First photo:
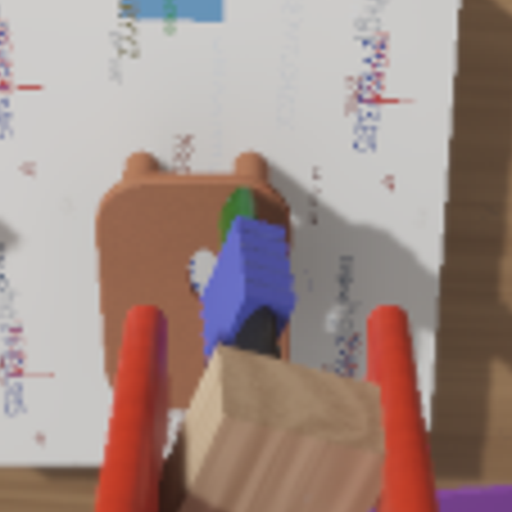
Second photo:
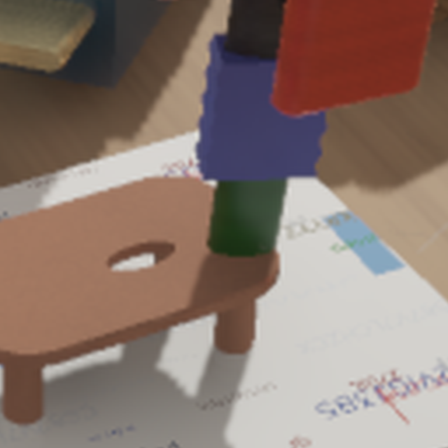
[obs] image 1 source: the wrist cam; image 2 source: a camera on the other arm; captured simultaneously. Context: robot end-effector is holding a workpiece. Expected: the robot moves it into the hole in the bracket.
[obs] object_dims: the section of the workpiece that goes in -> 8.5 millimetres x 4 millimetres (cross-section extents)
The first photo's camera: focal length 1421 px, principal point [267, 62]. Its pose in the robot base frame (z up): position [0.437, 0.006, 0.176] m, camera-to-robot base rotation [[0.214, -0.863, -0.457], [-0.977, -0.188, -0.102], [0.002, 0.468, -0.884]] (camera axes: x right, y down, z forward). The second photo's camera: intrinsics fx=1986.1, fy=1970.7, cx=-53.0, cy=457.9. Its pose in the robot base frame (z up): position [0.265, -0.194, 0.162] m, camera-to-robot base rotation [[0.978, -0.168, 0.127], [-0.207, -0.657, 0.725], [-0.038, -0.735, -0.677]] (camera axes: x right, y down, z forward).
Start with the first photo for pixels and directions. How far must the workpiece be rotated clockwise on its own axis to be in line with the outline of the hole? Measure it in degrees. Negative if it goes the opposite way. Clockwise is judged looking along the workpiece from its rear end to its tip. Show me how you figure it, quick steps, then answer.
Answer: Across its tip, its midline runs from [223, 206] to [249, 214]
Matched to the hole, that would run from [222, 211] to [250, 209]
So it's rolled about 21° clockwise
Final answer: -21
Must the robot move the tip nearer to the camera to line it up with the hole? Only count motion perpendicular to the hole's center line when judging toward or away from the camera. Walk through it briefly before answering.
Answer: The first photo: tip at [236, 210], hole at [204, 276]
The second photo: tip at [241, 246], hole at [141, 255]
Let g be the gap along the axis, d the offset away from the first photo's camera, and s the offset to the right in the first photo
s ≈ 3.8 mm
In the first photo it looks -8.9 mm out along the axis: 0.6 g + 0.8 d - 0.01 s = -8.9
In the second photo it looks 1.3 mm out along the axis: 0.8 g - 0.27 d - 0.54 s = 1.3
Solving: g = 0.4 mm, d = -11.3 mm
Final answer: no
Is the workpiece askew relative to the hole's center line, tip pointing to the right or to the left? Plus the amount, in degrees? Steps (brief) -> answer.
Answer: Tip at [236, 210]
50 mm back along its center line: [266, 475]
If it were straight, that would be at [227, 486]
The difference has a component of 37.7 px to the right
At about 9.96 px/mm, that's 37.7 / 9.96 = 3.8 mm
Its rear end leans asin(3.8 / 50) = 4° that way, so its tip points to the left
Final answer: 4° left
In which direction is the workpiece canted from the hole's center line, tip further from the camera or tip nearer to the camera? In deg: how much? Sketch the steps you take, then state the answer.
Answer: Tip at [236, 210]
50 mm back along its center line: [266, 475]
If it were straight, that would be at [227, 486]
The difference has a component of 11.3 px nearer to the camera
At about 7.35 px/mm, that's 11.3 / 7.35 = 1.5 mm
Its rear end leans asin(1.5 / 50) = 2° that way, so its tip points further from the camera
Final answer: 2° further
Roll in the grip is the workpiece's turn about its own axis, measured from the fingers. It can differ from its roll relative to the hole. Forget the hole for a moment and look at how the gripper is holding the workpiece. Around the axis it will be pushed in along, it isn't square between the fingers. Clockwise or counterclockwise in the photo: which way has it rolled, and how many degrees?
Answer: clockwise, 21 degrees
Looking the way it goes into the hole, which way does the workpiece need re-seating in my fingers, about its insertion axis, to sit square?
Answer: Counterclockwise
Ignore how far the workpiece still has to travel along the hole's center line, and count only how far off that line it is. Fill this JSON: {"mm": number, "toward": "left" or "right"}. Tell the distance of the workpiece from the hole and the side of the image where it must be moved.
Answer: {"mm": 3.8, "toward": "left"}
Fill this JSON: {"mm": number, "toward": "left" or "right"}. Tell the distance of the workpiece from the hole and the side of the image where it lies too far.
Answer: {"mm": 3.8, "toward": "right"}
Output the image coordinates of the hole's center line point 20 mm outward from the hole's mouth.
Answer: [198, 374]
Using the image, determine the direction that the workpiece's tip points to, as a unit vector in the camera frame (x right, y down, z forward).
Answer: [-0.08, -0.44, 0.89]
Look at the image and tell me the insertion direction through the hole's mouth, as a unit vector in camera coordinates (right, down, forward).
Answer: [0.00, -0.47, 0.88]
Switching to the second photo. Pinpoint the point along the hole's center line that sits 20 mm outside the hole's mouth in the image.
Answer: [146, 113]
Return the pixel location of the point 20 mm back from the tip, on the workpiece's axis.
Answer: [263, 109]
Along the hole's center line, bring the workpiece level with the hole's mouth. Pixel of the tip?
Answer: [241, 249]
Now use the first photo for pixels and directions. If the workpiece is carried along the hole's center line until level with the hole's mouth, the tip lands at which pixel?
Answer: [236, 208]
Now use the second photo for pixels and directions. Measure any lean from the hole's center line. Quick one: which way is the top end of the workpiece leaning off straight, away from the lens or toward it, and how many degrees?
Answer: Toward the lens, 3°
